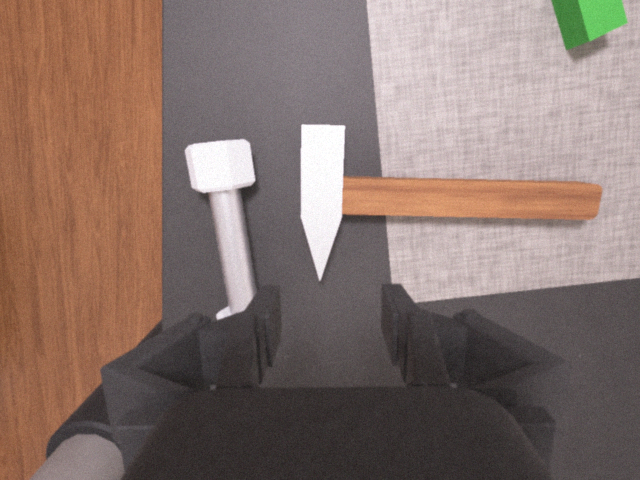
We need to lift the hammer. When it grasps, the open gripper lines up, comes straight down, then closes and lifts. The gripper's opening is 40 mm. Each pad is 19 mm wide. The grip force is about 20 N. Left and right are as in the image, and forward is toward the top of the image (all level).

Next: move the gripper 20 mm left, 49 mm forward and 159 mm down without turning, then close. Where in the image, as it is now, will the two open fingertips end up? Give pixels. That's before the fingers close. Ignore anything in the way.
[278, 162] and [330, 161]

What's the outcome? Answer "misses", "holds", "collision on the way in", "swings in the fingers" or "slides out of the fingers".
collision on the way in

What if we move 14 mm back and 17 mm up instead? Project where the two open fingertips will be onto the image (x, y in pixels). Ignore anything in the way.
[276, 362] and [386, 360]

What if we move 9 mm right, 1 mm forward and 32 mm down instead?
[307, 278] and [391, 277]
